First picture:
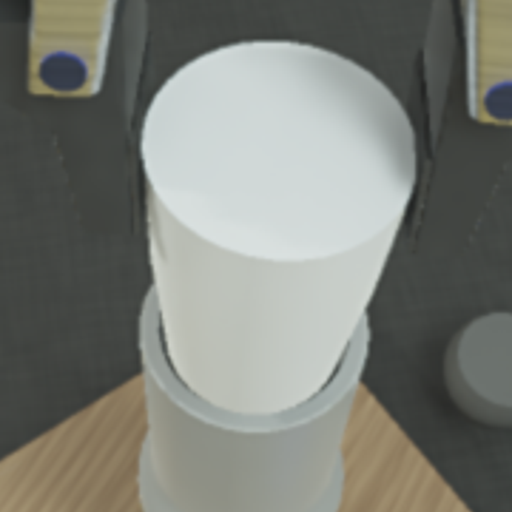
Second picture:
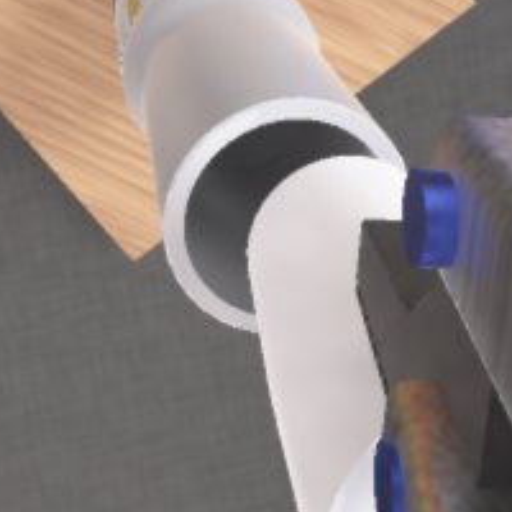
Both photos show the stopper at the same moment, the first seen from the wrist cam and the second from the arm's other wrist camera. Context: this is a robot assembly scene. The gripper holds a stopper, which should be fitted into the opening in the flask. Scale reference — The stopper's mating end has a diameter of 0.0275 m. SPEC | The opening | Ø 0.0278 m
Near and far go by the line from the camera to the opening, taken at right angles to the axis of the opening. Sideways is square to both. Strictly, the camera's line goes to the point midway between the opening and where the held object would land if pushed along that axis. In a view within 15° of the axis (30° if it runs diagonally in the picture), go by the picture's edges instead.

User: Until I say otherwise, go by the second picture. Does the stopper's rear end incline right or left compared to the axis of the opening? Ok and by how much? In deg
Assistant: 0.7 degrees right
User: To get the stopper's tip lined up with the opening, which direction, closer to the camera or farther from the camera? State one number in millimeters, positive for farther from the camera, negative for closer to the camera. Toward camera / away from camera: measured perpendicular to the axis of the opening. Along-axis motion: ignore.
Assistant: -2.6
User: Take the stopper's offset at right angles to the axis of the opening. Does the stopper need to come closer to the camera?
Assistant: Yes.
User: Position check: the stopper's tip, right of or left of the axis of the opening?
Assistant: right
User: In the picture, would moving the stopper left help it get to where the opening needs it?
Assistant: Yes
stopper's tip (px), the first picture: [253, 335]
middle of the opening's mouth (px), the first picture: [254, 326]
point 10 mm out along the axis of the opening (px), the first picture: [257, 290]
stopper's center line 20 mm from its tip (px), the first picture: [264, 258]
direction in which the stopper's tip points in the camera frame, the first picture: [-0.04, 0.46, 0.89]
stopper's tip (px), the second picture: [342, 247]
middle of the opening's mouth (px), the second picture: [290, 220]
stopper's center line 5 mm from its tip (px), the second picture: [354, 269]
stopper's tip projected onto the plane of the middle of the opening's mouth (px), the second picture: [328, 220]
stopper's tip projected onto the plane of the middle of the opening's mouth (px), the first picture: [251, 356]
